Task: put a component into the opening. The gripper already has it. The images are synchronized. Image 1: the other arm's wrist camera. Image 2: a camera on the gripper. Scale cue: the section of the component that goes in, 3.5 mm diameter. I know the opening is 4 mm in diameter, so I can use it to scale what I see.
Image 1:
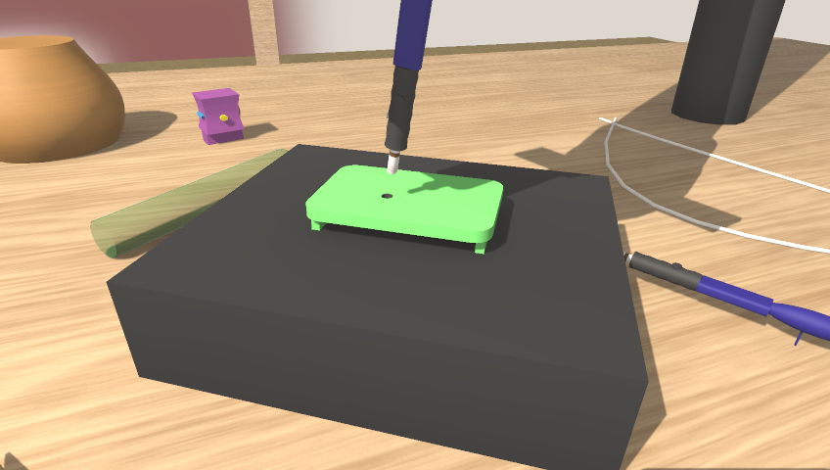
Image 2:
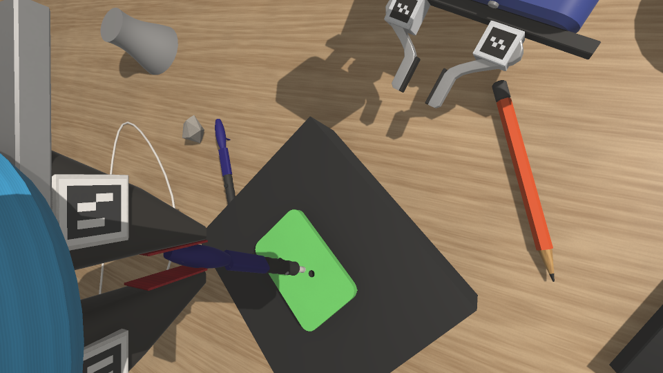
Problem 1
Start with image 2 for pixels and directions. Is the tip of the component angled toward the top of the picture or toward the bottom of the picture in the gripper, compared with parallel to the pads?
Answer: Down

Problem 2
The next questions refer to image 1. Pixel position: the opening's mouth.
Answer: (387, 196)

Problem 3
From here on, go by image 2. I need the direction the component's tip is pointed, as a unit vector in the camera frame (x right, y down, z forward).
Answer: [0.44, 0.28, 0.85]

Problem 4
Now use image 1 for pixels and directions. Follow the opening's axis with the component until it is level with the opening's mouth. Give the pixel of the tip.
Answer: (392, 200)

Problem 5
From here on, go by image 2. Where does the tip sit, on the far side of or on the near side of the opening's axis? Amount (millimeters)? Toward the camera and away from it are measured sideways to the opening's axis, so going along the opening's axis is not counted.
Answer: 1.4 mm to the near side

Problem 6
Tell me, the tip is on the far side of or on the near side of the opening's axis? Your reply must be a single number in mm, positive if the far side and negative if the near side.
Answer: -1.4

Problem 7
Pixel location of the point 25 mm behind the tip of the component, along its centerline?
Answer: (277, 266)

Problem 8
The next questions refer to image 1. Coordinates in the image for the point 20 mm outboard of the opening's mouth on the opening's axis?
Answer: (386, 142)

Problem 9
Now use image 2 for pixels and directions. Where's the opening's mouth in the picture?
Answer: (311, 273)

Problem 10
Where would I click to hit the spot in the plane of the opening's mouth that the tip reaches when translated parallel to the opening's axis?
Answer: (312, 267)

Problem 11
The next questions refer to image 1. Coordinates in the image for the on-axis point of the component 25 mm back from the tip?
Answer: (402, 102)

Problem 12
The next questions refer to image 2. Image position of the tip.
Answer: (303, 269)

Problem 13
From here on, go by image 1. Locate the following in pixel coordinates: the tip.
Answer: (392, 171)
